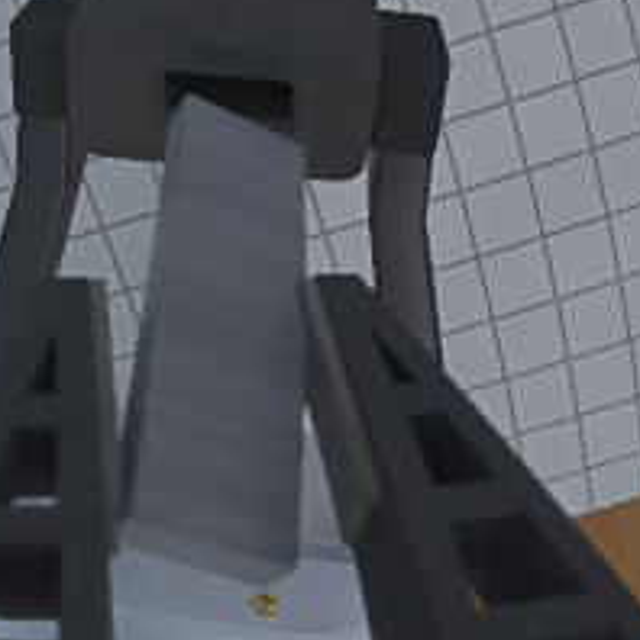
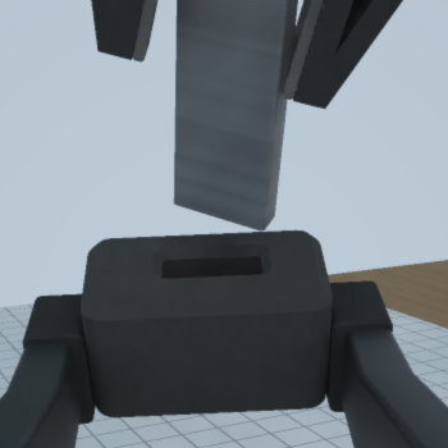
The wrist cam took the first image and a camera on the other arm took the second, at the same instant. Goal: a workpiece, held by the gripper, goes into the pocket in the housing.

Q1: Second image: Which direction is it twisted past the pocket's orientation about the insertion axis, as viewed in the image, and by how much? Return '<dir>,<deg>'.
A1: clockwise,27.0
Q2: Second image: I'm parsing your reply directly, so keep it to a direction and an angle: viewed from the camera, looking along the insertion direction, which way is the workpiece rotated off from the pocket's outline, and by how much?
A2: clockwise 27.0°
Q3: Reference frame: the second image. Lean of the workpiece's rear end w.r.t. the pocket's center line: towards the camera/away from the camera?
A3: towards
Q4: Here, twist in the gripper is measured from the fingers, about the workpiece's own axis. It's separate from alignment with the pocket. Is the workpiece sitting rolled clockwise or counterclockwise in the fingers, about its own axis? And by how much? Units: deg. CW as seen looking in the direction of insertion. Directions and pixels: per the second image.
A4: clockwise, 21.4 degrees
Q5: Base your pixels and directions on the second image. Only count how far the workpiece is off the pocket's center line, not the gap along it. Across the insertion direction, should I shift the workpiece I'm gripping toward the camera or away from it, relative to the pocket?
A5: I should shift it toward the camera.
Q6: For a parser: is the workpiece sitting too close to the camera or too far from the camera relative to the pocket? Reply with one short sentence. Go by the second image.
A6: It is too far from the camera.
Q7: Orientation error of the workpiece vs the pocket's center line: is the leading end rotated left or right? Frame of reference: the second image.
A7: left
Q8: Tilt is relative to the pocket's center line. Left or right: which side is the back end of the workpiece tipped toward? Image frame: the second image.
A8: Right
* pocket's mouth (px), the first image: [226, 102]
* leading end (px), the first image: [238, 135]
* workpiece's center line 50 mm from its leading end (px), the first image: [206, 520]
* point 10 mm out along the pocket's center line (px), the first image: [217, 149]
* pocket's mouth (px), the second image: [211, 261]
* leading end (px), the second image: [224, 209]
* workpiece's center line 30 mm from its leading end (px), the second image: [234, 30]
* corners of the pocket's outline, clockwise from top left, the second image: [161, 253], [260, 248], [263, 269], [161, 273]
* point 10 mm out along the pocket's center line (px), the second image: [209, 209]
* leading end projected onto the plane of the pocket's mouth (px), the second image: [225, 255]
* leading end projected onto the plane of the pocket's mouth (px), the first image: [245, 94]
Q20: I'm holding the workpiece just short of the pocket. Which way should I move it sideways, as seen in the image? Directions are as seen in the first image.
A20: Left.
